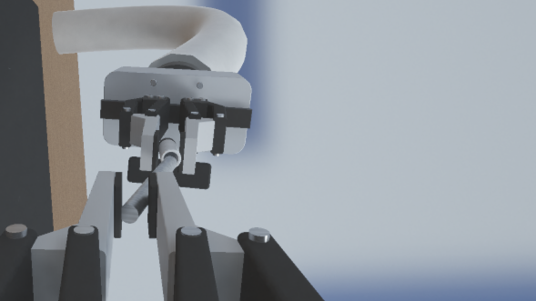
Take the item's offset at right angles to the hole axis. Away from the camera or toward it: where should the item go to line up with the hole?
Away from it

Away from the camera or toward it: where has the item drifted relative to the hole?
Toward it

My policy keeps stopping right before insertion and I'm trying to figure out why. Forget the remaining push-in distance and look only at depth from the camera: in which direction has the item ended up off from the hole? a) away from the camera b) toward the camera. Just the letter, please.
b

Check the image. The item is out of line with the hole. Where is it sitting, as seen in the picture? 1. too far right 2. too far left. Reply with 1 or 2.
2

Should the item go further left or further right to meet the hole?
right

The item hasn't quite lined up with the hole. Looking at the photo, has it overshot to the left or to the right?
It has overshot to the left.

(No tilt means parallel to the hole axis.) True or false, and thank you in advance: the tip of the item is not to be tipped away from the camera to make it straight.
True

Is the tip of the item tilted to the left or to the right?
The tip is tilted to the right.
